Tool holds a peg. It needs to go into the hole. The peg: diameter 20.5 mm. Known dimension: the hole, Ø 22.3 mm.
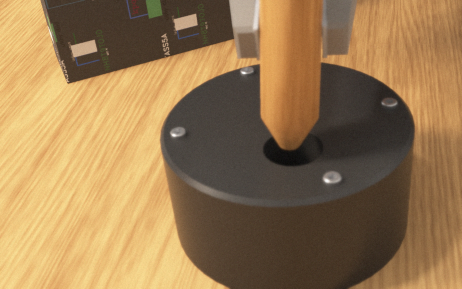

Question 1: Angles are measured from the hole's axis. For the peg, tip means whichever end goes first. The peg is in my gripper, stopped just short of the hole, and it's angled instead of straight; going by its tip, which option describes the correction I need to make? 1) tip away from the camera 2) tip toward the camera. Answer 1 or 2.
1
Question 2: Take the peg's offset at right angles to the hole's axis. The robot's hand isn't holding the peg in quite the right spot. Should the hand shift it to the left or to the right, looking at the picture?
It should shift it to the right.
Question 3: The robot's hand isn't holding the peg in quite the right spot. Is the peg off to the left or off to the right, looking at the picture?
It's off to the left.
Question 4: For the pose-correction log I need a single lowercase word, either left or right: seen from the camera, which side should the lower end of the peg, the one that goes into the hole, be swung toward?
right
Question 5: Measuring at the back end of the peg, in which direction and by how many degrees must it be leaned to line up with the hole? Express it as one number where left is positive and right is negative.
+3°
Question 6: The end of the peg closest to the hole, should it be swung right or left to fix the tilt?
It should be swung right.
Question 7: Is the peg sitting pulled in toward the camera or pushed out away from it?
Pulled in toward the camera, 1.4 mm.
